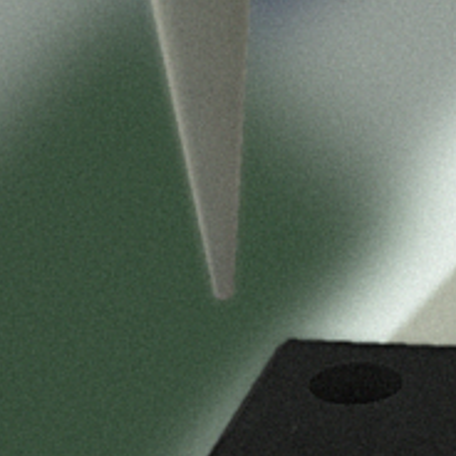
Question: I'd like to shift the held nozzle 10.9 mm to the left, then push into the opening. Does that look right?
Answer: Not yet. That move goes the wrong way. Move the held nozzle 10.9 mm to the right. Then push it straight in.

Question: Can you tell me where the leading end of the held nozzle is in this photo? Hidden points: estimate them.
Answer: [224, 296]

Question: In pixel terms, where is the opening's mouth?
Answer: [356, 383]

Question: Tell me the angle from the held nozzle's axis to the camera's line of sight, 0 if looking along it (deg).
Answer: 68°

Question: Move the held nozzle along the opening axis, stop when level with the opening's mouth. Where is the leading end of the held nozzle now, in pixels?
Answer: [231, 390]

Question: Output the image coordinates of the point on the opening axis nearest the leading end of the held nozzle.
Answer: [352, 290]
